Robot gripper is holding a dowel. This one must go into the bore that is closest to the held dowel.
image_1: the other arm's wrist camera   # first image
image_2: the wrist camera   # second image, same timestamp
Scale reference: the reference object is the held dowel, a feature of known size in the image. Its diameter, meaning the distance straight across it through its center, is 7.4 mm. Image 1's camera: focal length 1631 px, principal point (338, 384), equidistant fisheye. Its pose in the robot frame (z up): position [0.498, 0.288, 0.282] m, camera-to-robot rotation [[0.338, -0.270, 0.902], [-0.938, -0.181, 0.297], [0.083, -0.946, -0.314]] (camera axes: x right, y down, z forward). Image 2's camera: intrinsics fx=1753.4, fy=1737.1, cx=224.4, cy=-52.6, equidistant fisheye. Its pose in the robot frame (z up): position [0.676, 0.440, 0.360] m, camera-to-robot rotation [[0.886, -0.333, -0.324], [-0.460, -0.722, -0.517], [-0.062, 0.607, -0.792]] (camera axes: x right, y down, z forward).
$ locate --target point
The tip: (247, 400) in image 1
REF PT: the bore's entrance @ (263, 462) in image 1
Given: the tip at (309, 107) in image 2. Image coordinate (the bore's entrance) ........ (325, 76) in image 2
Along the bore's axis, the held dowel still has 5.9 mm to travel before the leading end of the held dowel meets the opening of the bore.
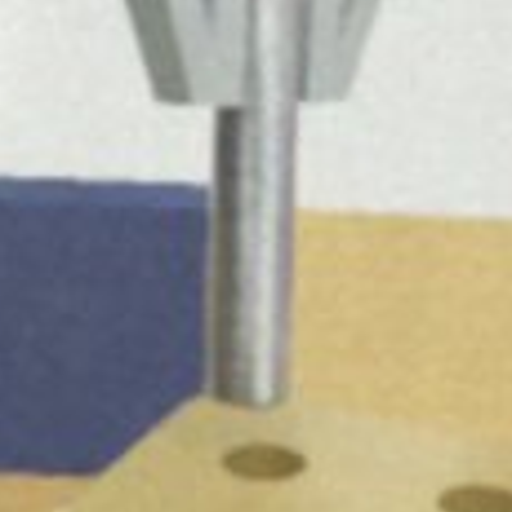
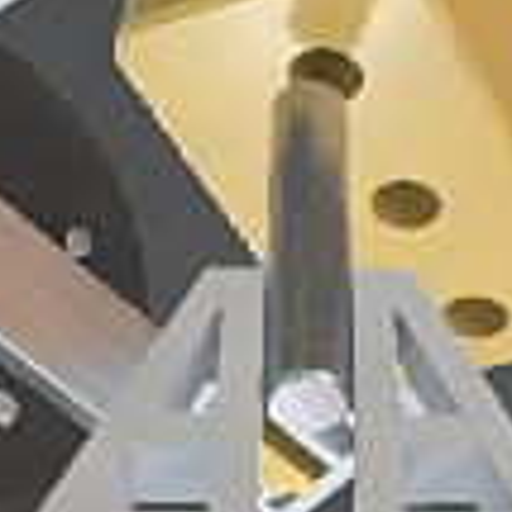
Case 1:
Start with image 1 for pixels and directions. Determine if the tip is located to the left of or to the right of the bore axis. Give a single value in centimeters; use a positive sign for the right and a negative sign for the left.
-0.2
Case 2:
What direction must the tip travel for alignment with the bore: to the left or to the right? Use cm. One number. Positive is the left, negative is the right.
-0.2
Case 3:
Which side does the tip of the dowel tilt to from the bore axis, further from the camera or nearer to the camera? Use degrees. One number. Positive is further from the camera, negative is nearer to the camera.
-10
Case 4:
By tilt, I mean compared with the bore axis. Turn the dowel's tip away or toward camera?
away
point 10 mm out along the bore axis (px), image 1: (265, 359)
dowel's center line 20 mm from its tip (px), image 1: (252, 174)
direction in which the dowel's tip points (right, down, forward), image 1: [-0.03, 0.97, 0.23]
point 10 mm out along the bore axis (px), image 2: (313, 147)
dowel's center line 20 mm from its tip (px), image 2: (308, 243)
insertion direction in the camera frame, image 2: [0.15, -0.62, 0.77]
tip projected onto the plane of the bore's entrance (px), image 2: (316, 66)
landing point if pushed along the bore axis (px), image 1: (247, 460)
